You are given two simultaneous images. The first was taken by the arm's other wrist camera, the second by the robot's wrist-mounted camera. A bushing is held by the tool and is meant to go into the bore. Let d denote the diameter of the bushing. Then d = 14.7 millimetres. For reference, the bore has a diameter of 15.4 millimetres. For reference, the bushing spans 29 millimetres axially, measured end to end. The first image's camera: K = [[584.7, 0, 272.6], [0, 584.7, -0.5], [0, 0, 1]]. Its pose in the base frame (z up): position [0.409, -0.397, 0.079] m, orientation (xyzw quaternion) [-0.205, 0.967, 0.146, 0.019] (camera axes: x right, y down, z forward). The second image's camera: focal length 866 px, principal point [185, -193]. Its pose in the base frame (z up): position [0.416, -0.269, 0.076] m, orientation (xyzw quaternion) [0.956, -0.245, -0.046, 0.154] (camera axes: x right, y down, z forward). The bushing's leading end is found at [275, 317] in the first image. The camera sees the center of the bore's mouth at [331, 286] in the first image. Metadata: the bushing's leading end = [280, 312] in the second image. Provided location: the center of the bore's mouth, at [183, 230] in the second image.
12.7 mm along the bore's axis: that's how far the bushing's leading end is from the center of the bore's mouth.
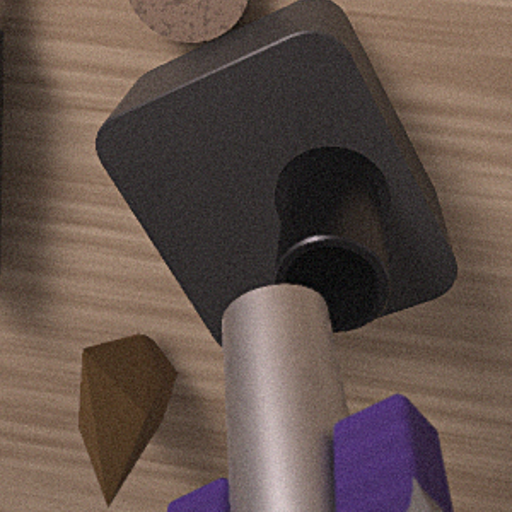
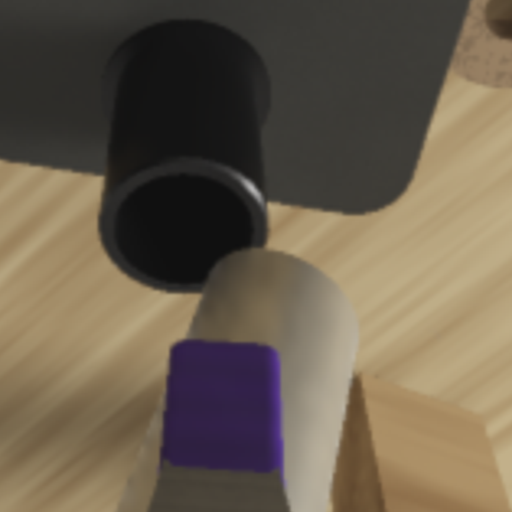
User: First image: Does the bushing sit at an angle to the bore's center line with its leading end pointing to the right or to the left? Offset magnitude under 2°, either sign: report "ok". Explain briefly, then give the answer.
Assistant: Leading end at [275, 317]
20 mm back along its center line: [297, 494]
If it were straight, that would be at [257, 467]
The difference has a component of 40.9 px to the right
At about 9.32 px/mm, that's 40.9 / 9.32 = 4.4 mm
Its rear end leans asin(4.4 / 20) = 13° that way, so its leading end points to the left
Final answer: left
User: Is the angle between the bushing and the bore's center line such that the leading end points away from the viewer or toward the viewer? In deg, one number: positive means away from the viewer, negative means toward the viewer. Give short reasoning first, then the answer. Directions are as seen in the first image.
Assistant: If it were straight, the bushing would be seen about 45° from end-on
It's seen about 59° from end-on
Its rear end leans 59 - 45 = 14° away from the viewer, so its leading end points toward the viewer
Final answer: -14
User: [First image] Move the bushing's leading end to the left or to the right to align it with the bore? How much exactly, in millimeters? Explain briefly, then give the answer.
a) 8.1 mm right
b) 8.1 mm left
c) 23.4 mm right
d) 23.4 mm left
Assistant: Leading end at [275, 317], bore at [331, 286]
Gap along the axis ≈ 12.7 mm
Pushed straight in, it lands at [282, 254]
Its miss has a component of 51.1 px to the left
Scale that way ≈ 6.28 px/mm
Offset = 51.1 / 6.28 = 8.1 mm
Final answer: a
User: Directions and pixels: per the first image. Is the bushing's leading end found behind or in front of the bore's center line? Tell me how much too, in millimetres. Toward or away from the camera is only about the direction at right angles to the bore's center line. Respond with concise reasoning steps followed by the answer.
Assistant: The first image: leading end at [275, 317], bore at [331, 286]
The second image: leading end at [280, 312], bore at [183, 230]
Let g be the gap along the axis, d the offset away from the first image's camera, and s the offset to the right in the first image
s ≈ -8.1 mm
In the first image it looks 4.1 mm out along the axis: 0.67 g + 0.74 d + 0.04 s = 4.1
In the second image it looks 6.8 mm out along the axis: 0.7 g - 0.45 d + 0.56 s = 6.8
Solving: g = 12.7 mm, d = -5.5 mm
Final answer: in front, 5.5 mm
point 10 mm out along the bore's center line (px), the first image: [331, 338]
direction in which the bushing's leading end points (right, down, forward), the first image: [-0.12, -0.51, 0.85]
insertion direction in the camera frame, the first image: [0.10, -0.28, 0.96]
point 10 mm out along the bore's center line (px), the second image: [182, 309]
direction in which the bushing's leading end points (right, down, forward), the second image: [0.34, -0.31, 0.89]
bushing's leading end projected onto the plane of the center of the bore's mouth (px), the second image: [269, 210]
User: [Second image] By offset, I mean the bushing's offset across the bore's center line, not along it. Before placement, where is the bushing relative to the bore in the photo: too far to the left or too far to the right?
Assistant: It's too far to the right.
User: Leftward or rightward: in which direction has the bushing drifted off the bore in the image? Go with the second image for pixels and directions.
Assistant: Rightward
